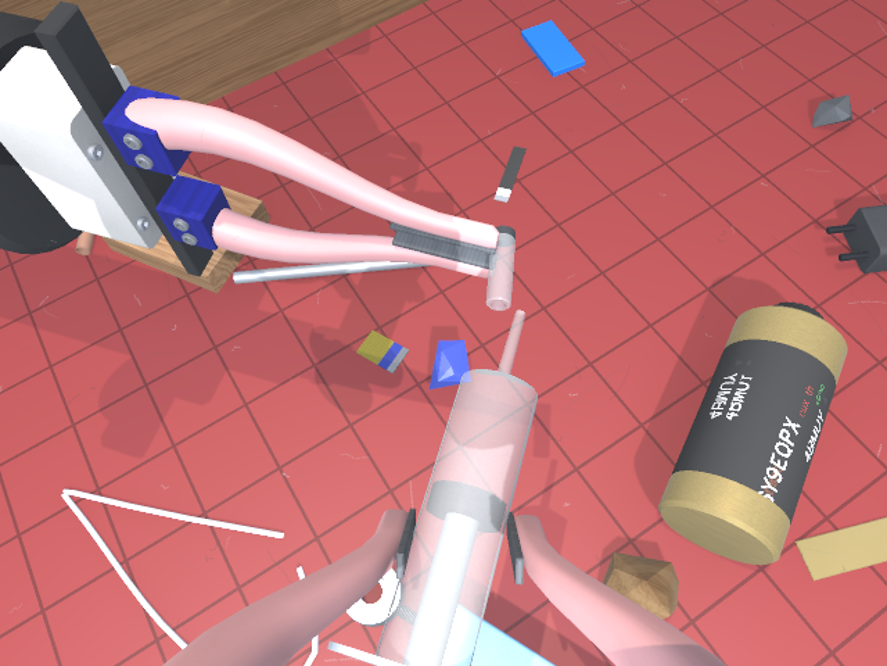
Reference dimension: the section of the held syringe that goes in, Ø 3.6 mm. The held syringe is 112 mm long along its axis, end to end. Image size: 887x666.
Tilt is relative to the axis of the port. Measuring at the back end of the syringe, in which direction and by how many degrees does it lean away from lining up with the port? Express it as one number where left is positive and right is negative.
+10°
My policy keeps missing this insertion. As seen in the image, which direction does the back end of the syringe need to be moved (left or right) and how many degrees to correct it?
Right, 10 degrees
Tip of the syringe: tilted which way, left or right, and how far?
10° to the right
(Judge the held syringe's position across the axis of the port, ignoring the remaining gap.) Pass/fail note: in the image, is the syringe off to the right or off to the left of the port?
Off to the right
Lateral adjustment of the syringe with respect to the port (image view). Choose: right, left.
Left
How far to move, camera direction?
3 mm toward the camera.
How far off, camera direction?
3 mm too far from the camera.
